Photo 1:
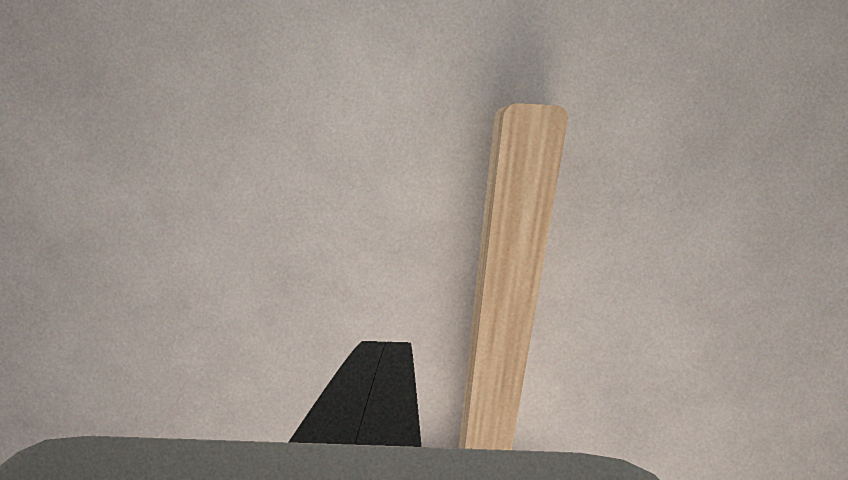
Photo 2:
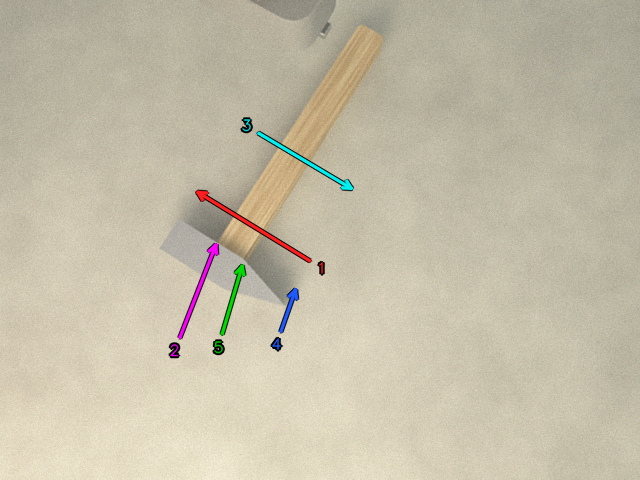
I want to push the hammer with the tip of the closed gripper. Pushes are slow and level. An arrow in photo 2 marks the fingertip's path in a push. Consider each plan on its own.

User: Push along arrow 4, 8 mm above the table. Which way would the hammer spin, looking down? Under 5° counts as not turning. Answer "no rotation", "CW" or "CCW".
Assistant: CCW

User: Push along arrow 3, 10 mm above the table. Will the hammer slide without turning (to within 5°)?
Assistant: No
